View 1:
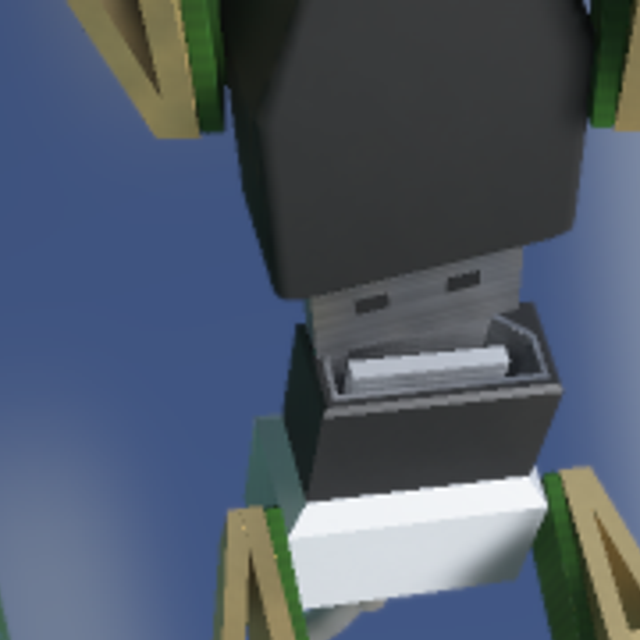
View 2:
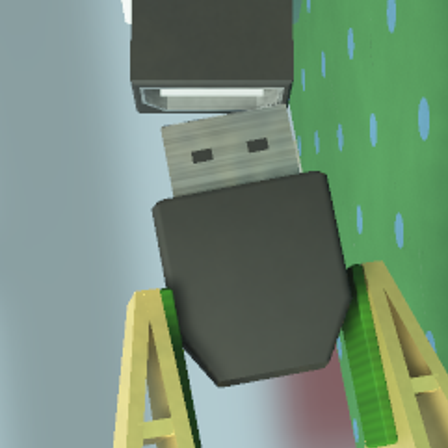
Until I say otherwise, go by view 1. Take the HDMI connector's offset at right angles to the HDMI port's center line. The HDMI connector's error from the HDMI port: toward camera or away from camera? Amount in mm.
Away from camera, 1.8 mm.

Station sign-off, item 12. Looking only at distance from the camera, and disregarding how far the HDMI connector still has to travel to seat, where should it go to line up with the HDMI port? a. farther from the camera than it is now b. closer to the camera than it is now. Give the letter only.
b

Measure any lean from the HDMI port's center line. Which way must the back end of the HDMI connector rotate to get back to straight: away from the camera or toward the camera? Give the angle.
Away from the camera, 5°

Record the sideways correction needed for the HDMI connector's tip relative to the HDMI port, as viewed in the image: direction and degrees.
Left, 10°

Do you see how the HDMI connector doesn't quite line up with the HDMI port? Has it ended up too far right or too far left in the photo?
It's ended up too far left.
